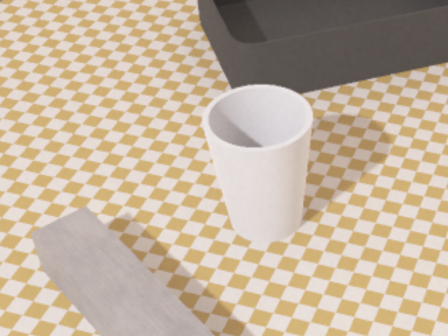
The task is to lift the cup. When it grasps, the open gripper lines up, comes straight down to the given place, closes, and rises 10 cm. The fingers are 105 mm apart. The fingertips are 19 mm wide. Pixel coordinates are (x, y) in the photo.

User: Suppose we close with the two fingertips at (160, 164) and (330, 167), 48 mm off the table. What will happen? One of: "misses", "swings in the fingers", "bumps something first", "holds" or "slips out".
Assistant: holds
